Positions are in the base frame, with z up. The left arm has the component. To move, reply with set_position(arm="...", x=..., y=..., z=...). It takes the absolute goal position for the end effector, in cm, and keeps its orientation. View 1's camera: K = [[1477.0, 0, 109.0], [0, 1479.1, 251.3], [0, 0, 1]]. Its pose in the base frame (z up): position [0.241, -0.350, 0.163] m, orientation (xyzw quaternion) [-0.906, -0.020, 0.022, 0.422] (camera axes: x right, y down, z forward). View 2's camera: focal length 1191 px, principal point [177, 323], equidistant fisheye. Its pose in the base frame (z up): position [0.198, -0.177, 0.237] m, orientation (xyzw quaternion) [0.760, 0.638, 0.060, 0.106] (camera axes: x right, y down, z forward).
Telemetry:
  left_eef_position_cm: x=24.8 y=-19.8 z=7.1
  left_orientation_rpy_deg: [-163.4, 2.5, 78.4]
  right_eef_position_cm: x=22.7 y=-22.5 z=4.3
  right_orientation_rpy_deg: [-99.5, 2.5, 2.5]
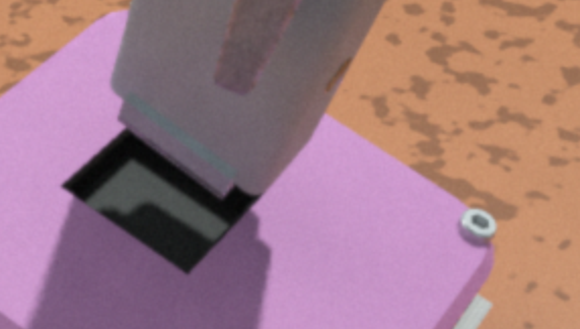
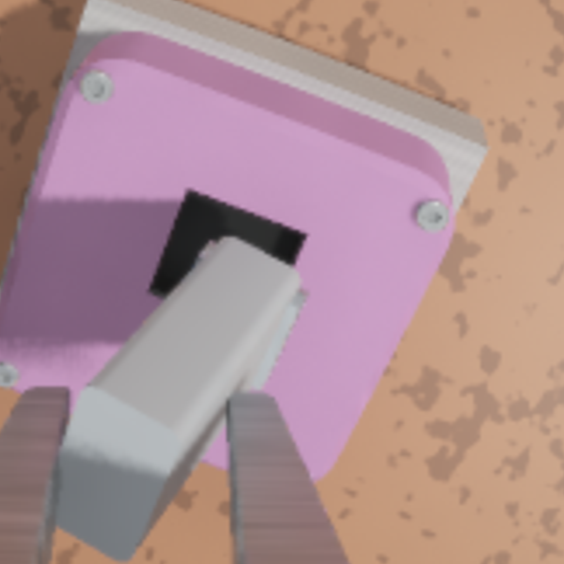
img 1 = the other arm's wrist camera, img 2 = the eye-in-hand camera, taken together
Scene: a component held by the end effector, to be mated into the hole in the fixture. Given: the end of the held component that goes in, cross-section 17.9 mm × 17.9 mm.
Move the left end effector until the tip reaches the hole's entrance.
set_position(arm="left", x=24.3, y=-20.1, z=6.3)

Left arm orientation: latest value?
[-163.4, 2.5, 78.4]
